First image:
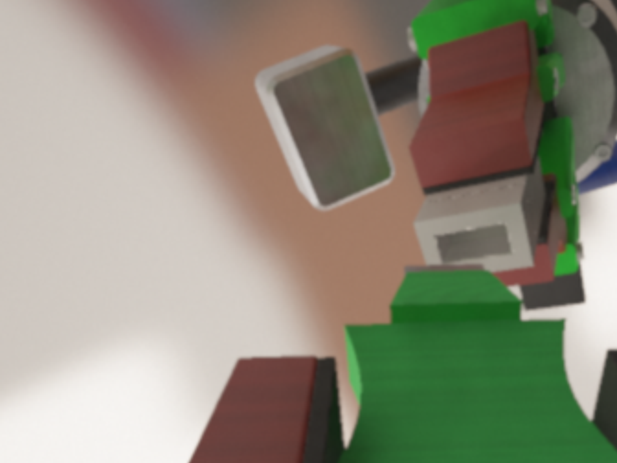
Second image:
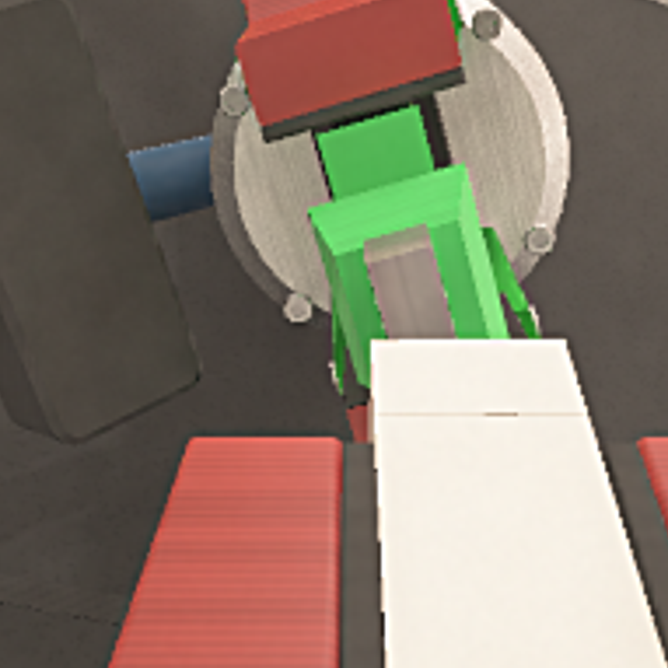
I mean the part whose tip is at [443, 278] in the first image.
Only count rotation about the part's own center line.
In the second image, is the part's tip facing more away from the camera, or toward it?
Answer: Toward
